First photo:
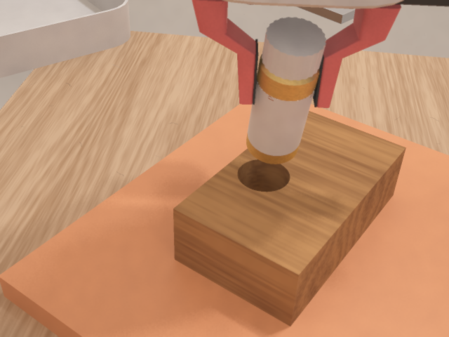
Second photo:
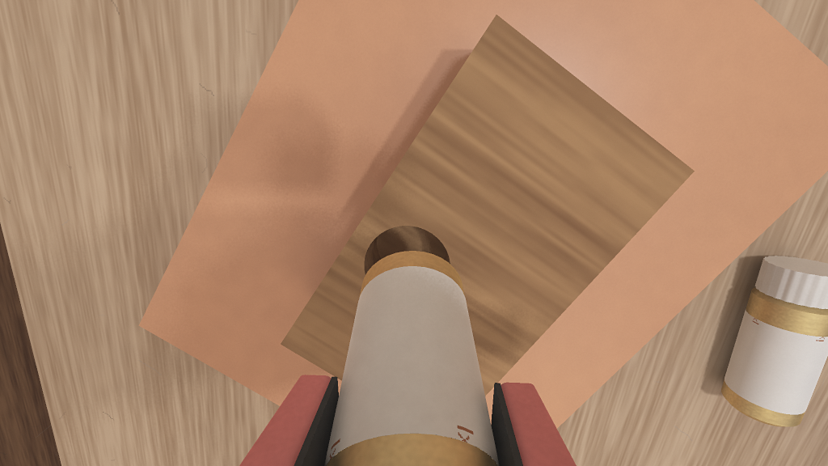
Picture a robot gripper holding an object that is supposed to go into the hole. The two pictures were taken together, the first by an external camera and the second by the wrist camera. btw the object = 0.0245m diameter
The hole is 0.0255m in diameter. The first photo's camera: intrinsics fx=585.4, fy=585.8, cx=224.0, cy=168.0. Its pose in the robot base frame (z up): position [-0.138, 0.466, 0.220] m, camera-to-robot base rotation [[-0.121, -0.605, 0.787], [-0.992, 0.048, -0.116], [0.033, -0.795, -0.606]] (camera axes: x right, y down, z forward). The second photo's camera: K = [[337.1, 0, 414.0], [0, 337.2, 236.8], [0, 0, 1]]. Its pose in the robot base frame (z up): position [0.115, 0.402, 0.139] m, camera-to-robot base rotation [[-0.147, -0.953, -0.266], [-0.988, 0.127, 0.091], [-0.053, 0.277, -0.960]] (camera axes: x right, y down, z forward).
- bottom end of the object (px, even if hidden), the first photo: [271, 146]
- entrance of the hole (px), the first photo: [263, 175]
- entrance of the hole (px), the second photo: [407, 267]
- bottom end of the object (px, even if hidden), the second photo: [412, 288]
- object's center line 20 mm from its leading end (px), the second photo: [412, 353]
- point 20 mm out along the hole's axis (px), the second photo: [400, 298]
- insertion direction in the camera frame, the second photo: [0.05, -0.28, 0.96]
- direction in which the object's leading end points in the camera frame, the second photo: [0.00, -0.51, 0.86]
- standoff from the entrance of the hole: 16 mm
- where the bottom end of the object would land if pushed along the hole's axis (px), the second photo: [415, 264]
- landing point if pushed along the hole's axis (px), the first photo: [268, 173]
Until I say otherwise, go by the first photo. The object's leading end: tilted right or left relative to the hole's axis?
left
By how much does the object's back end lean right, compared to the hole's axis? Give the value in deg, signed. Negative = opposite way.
4
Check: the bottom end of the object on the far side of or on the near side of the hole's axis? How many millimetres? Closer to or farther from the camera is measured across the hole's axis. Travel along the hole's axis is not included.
far side, 1 mm
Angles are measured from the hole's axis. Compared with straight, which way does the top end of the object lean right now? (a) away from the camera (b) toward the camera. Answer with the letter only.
b
